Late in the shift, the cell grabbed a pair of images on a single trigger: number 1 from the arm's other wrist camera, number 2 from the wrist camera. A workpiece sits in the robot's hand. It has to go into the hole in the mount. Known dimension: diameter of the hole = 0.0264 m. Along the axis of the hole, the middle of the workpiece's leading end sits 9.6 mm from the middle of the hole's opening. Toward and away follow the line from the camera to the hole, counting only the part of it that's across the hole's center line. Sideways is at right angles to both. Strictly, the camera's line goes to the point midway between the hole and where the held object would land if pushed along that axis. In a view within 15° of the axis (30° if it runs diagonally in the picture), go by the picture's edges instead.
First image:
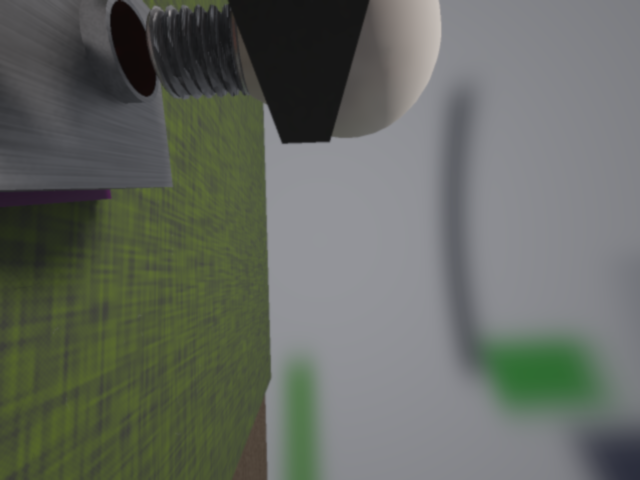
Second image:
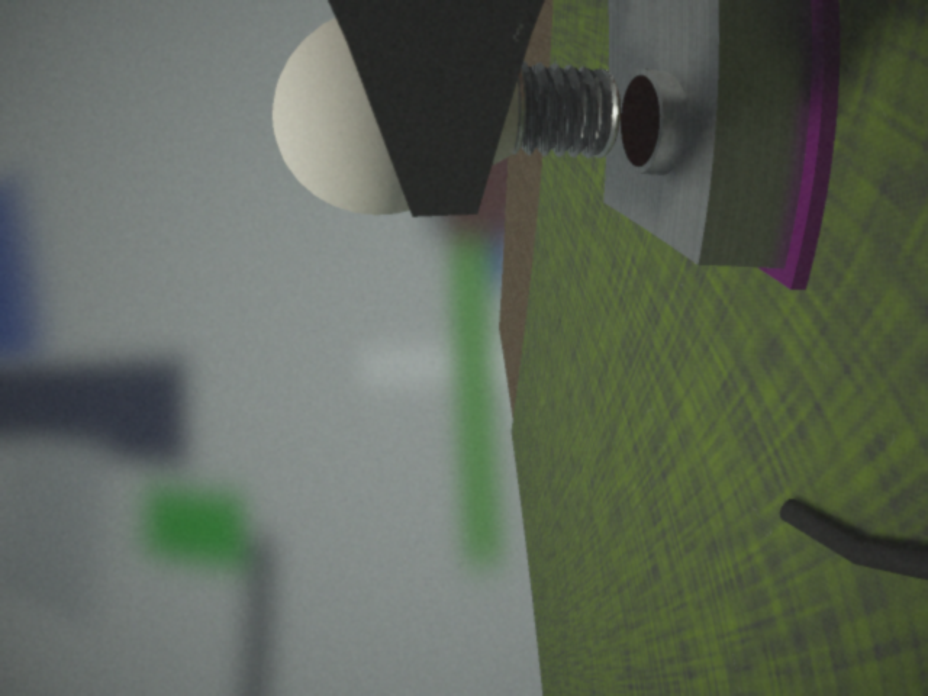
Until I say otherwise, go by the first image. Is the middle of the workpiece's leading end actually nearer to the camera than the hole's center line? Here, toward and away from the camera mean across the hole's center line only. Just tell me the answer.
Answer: yes

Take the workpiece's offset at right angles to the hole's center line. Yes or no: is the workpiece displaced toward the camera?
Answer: Yes

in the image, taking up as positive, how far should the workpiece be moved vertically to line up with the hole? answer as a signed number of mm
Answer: +1.4 mm

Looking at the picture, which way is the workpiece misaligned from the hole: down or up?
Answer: Down

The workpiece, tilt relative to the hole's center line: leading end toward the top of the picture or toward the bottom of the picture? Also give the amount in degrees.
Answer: 1° down
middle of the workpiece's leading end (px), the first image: (165, 56)
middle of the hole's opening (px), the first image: (136, 51)
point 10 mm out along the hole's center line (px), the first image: (167, 51)
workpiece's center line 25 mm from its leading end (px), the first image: (243, 52)
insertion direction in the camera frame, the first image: [-1.00, 0.04, -0.03]
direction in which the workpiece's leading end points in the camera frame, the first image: [-1.00, 0.06, -0.01]
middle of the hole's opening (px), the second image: (638, 120)
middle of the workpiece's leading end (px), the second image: (603, 114)
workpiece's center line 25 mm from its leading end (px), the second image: (513, 107)
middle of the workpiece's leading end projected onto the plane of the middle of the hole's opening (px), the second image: (635, 117)
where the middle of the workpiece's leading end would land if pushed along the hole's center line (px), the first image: (135, 56)
